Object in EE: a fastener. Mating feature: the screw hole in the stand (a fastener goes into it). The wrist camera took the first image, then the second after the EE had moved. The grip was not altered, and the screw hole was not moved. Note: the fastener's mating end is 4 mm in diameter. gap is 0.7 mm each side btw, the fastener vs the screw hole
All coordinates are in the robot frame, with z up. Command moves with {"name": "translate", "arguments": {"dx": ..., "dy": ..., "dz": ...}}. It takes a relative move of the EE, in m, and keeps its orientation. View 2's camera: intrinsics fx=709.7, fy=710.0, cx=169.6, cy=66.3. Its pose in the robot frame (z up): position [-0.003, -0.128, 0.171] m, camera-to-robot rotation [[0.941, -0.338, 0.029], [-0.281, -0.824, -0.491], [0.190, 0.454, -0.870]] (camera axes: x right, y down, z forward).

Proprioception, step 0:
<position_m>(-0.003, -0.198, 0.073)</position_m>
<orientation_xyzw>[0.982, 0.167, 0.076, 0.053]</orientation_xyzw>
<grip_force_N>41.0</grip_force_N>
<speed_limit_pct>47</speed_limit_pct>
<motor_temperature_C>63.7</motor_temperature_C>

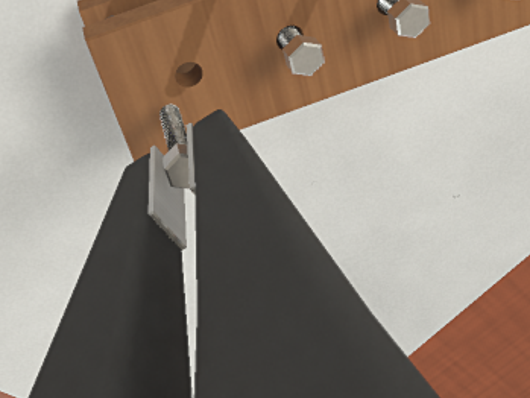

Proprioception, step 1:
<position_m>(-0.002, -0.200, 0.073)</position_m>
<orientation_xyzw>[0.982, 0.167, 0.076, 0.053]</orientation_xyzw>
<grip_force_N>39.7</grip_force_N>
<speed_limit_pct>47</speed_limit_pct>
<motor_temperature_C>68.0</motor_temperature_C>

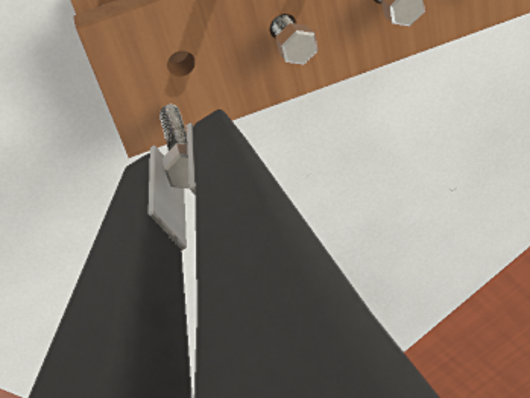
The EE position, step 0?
(-0.003, -0.198, 0.073)
